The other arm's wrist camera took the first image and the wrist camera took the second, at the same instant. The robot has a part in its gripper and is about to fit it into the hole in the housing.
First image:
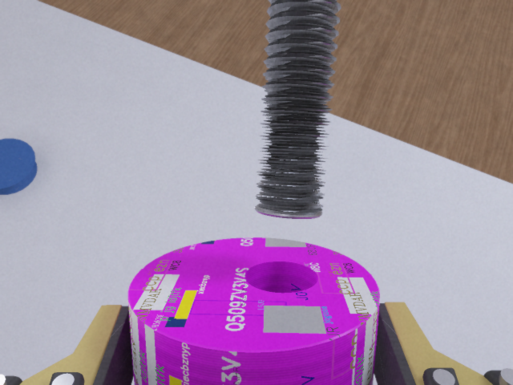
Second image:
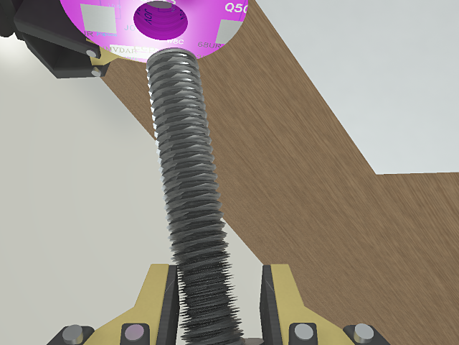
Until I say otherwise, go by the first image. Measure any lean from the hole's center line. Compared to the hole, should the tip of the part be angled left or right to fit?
Right.
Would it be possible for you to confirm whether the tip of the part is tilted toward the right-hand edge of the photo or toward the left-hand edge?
It is tilted toward the left-hand edge.
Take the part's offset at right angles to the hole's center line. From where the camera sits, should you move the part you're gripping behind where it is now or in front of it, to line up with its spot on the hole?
In front
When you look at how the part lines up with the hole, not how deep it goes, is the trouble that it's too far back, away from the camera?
Yes
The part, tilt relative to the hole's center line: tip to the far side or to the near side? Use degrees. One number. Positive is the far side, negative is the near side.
-8
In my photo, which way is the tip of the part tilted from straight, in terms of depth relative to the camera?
Toward the camera
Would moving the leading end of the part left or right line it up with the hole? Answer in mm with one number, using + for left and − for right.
1.6
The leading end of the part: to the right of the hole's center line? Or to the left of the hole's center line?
right
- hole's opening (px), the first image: x=281, y=275
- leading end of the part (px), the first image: x=288, y=213
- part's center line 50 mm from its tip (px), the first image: x=302, y=31
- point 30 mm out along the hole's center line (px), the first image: x=283, y=172
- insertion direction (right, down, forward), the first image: [0.00, 0.97, 0.24]
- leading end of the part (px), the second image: x=171, y=62
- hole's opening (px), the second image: x=160, y=21
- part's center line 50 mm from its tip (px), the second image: x=190, y=188
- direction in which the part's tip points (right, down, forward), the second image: [-0.17, -0.94, 0.29]
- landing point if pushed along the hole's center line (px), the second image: x=171, y=26
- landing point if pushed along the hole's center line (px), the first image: x=286, y=269
